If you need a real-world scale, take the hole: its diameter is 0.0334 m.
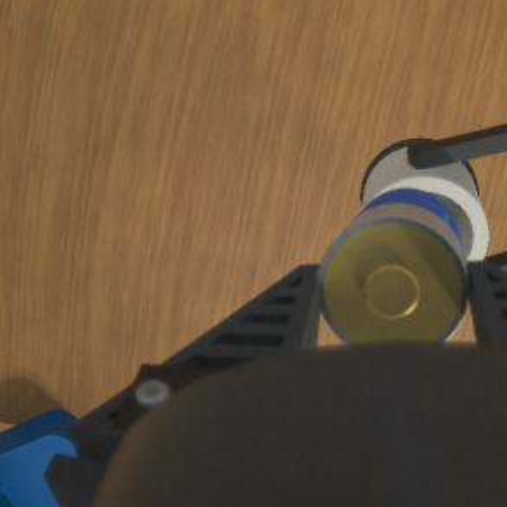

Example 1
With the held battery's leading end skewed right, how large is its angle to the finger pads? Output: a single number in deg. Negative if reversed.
4
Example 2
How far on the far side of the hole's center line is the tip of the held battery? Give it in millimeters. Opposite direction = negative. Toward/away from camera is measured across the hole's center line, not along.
-6
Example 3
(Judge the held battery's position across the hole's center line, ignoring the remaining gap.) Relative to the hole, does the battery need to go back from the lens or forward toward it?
Back from the lens, 6 mm.
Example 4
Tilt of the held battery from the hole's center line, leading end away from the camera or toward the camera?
Away
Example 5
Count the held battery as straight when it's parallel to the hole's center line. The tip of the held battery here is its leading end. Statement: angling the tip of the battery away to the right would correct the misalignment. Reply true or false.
false
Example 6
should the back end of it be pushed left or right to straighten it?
right
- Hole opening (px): x=423, y=238
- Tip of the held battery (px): x=406, y=240
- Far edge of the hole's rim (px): x=425, y=283
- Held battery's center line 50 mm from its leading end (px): x=395, y=278
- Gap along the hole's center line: 14 mm
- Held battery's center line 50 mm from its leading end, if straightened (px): x=409, y=324
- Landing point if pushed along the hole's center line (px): x=406, y=223
